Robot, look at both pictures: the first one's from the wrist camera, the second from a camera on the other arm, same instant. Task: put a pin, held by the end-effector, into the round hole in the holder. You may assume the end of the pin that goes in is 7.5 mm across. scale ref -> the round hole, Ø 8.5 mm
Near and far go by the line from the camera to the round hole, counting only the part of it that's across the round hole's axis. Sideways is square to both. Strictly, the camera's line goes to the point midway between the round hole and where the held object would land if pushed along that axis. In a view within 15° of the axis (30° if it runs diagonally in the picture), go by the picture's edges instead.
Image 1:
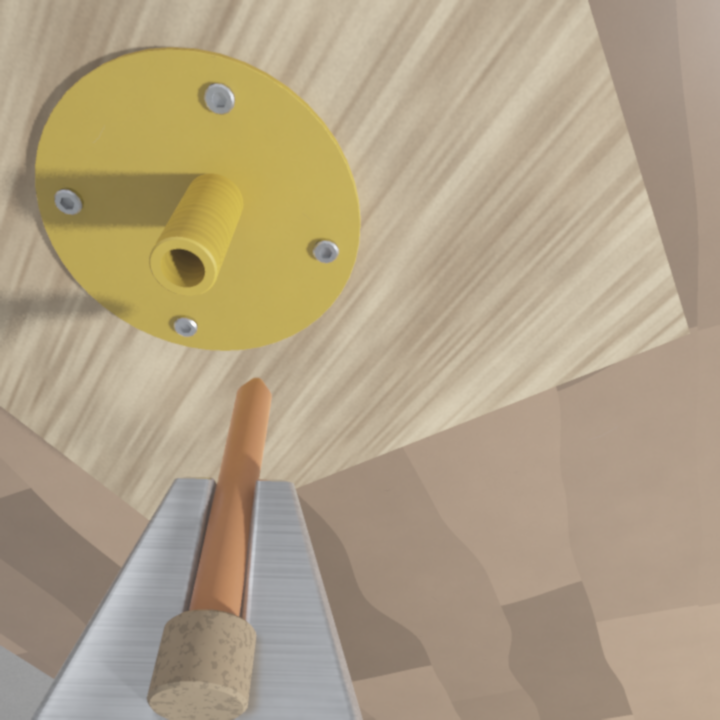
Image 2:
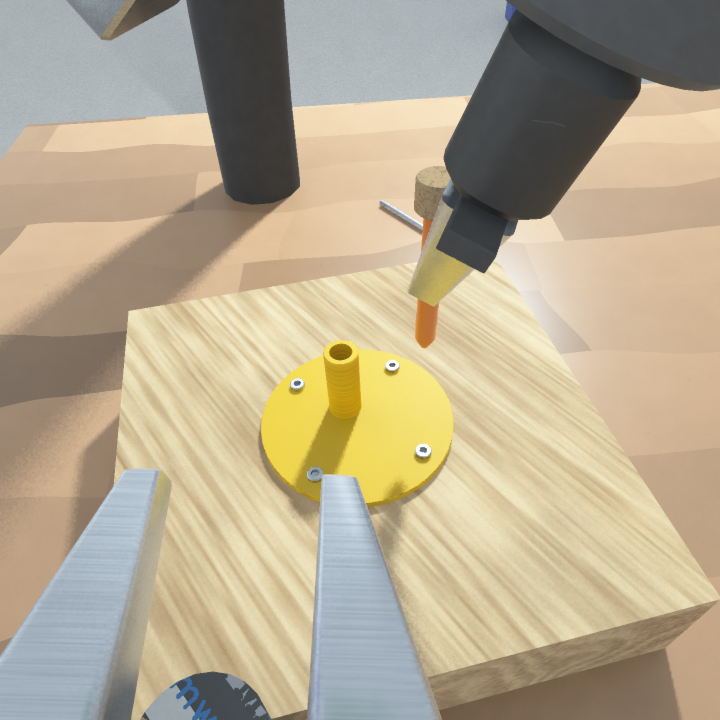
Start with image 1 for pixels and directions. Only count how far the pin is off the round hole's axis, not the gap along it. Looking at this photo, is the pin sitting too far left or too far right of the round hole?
It's sitting too far right.

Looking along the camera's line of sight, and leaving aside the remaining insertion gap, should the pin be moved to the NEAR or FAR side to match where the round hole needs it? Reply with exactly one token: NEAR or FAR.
NEAR

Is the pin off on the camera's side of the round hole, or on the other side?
the other side
